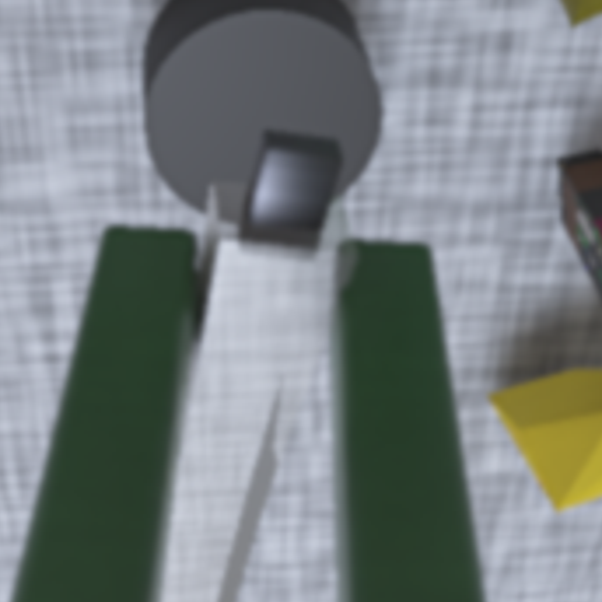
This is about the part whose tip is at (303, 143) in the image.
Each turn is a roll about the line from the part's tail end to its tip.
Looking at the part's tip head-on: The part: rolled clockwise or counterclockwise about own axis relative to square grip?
Counterclockwise
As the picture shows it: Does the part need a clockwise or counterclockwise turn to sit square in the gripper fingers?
Clockwise
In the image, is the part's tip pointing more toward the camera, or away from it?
Toward
